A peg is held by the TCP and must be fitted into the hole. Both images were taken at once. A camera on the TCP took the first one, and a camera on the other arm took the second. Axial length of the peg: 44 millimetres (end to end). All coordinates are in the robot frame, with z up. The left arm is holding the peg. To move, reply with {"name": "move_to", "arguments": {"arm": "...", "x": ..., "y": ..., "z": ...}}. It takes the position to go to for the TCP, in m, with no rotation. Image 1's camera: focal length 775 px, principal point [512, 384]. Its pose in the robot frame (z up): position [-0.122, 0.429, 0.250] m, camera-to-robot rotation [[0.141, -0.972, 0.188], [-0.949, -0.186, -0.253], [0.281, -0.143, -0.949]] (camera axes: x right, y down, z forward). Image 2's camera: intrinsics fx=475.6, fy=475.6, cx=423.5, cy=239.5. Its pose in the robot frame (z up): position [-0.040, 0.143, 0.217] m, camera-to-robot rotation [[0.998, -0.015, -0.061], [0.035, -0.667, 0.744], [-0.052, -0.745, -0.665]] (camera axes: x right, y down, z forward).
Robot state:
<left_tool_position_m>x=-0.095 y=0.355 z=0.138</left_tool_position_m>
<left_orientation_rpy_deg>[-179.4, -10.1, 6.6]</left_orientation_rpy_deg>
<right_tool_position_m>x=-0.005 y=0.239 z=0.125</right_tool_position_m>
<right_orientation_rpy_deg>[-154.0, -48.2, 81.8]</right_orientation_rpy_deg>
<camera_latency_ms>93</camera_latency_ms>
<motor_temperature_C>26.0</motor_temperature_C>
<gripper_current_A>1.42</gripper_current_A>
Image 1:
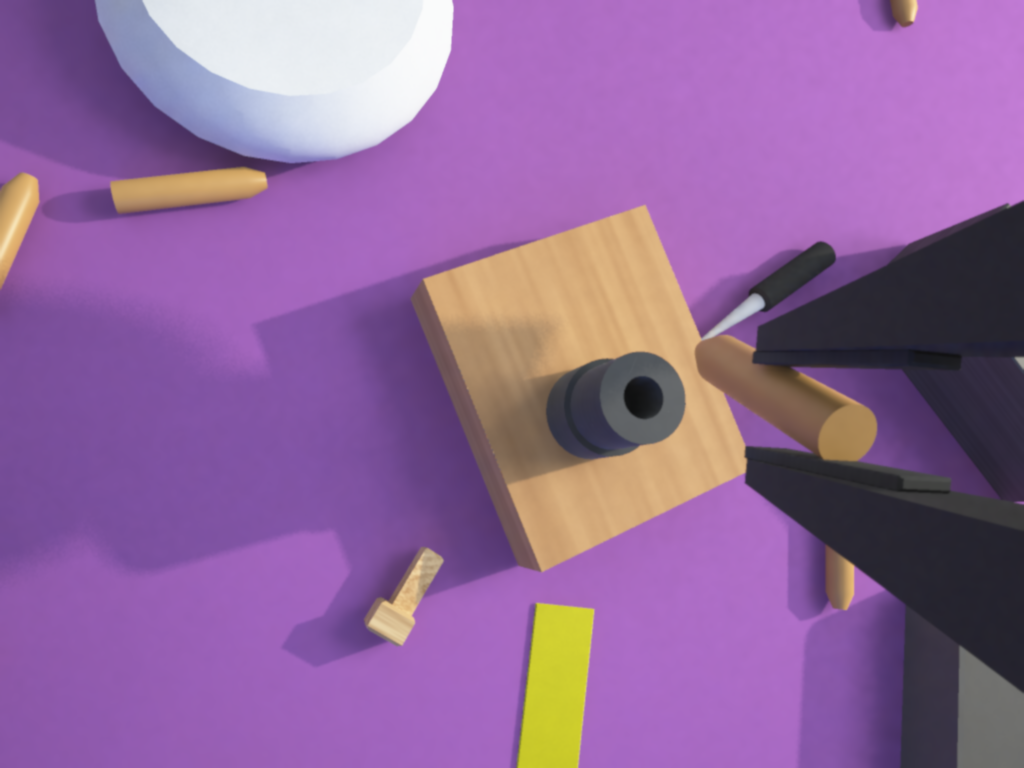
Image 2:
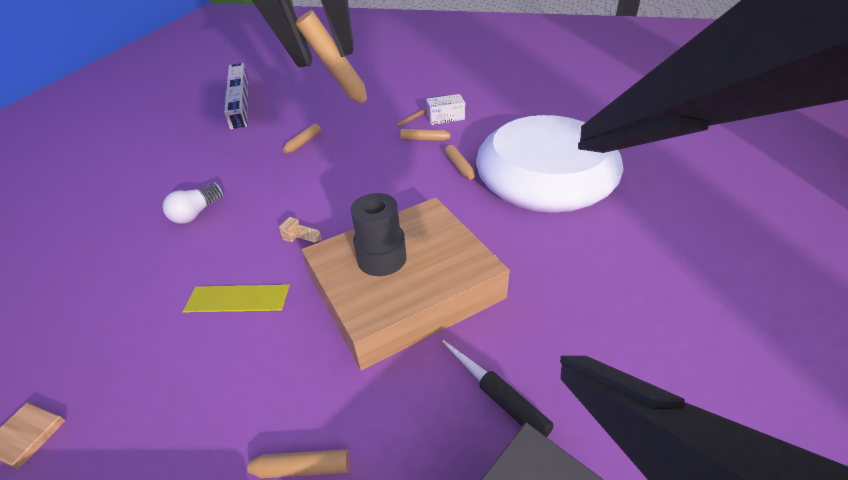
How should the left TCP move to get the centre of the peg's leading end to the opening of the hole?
{"name": "move_to", "arguments": {"arm": "left", "x": -0.095, "y": 0.342, "z": 0.084}}
